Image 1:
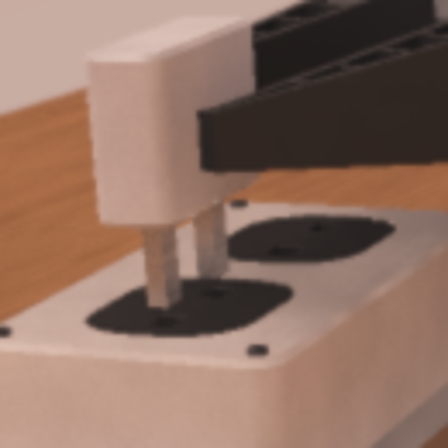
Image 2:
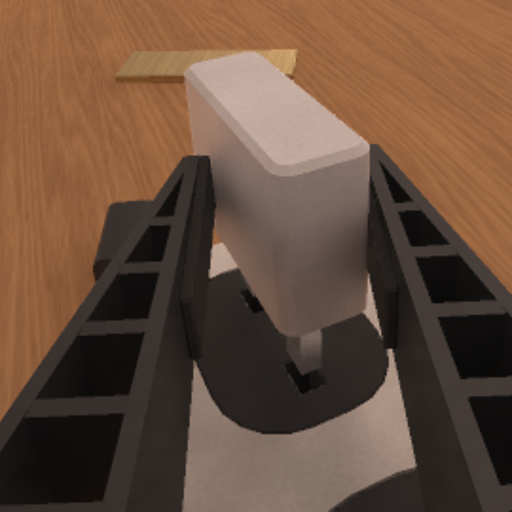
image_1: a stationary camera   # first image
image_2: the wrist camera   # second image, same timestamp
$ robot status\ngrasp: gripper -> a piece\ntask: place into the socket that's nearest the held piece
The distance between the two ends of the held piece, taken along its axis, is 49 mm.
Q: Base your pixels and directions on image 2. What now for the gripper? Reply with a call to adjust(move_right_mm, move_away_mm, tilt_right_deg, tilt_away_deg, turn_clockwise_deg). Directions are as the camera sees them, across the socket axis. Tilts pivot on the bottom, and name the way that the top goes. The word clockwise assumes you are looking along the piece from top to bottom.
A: adjust(0.0, -0.1, -1, 0, 0)
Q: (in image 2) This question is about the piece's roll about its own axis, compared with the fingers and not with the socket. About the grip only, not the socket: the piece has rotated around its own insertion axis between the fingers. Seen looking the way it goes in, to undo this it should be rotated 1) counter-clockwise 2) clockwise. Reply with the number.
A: 2
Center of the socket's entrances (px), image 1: [191, 306]
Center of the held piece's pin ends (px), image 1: [190, 290]
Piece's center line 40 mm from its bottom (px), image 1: [173, 82]
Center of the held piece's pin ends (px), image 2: [278, 320]
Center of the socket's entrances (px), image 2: [279, 332]
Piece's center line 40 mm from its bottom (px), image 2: [267, 145]
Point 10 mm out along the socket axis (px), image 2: [276, 294]
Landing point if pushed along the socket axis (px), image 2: [279, 332]
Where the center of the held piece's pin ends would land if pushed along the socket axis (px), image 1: [191, 306]
